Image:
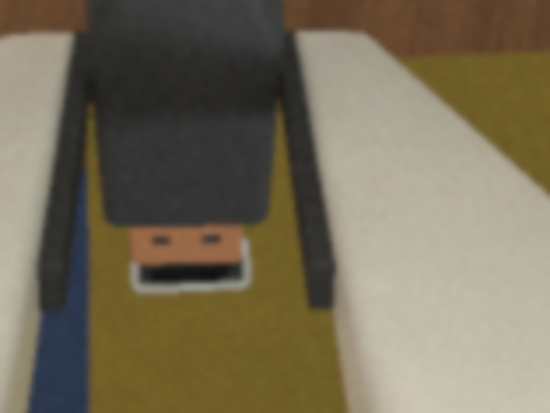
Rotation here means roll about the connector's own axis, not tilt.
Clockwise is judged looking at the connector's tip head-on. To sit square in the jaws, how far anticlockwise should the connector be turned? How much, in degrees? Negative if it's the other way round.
1
